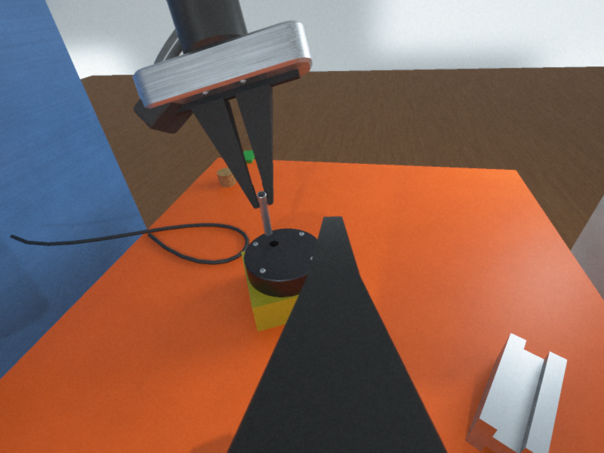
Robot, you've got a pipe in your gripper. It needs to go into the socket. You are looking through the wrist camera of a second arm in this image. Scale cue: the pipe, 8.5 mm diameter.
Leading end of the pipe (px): (268, 232)
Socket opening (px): (274, 243)
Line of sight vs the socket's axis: 50.8 degrees
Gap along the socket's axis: 7.9 mm
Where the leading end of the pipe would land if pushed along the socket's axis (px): (269, 238)
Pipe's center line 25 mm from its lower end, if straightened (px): (265, 213)
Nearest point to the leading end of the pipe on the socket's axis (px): (273, 238)
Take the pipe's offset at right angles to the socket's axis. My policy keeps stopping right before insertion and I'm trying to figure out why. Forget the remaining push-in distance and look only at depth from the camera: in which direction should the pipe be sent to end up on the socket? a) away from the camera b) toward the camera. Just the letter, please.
b
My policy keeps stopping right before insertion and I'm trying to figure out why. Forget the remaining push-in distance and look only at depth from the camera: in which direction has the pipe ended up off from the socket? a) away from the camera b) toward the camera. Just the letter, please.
a
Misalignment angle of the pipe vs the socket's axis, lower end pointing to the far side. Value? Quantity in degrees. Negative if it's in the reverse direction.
19.2
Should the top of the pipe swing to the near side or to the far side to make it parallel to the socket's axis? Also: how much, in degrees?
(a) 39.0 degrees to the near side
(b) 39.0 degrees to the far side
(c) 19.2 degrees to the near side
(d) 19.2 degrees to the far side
d
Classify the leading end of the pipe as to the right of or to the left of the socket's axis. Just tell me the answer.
Left
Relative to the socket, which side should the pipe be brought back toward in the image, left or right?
Right
